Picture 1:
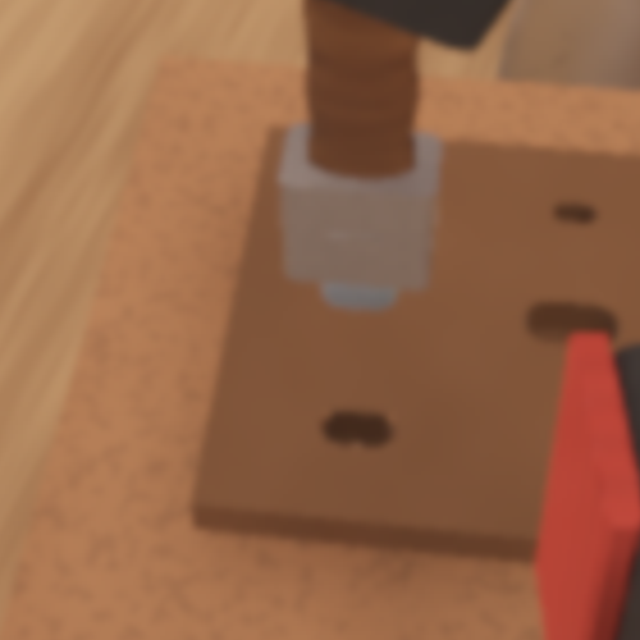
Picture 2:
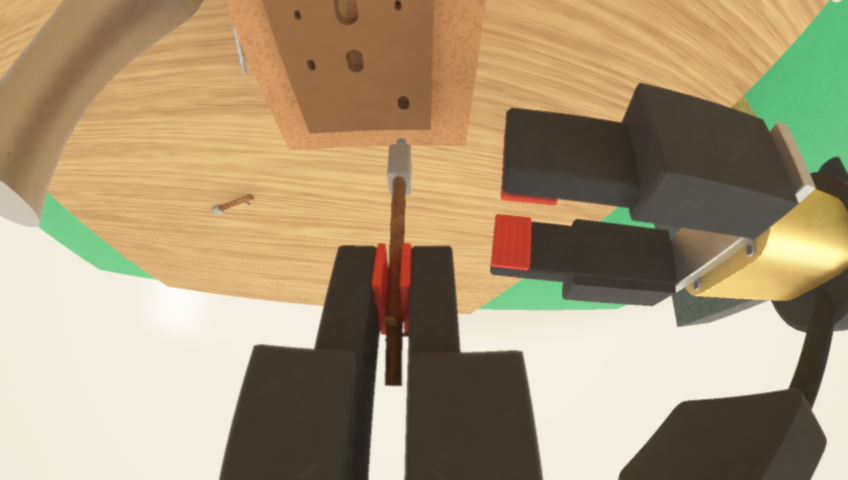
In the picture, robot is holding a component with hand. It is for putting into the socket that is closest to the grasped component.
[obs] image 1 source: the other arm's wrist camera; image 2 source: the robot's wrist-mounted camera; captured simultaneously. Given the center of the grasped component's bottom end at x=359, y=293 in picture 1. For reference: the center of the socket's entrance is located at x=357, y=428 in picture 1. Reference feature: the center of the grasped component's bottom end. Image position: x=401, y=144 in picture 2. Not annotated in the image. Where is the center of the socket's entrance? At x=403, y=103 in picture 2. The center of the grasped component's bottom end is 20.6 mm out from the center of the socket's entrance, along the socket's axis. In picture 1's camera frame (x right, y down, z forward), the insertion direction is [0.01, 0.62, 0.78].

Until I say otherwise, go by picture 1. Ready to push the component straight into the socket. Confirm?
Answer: Yes. It's lined up and straight, so slide it straight in.
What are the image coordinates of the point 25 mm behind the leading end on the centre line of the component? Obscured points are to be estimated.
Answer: x=362, y=76
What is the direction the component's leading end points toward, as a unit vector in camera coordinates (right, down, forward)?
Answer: [0.01, 0.62, 0.78]
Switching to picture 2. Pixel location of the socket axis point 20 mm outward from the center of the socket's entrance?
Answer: x=401, y=142
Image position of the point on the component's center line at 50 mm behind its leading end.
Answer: x=395, y=290
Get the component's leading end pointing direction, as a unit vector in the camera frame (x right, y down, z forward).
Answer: [0.00, -0.91, 0.42]
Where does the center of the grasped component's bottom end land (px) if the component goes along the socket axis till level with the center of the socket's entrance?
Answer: x=403, y=103
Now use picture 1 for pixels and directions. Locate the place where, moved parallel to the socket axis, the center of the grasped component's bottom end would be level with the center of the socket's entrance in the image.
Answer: x=357, y=428
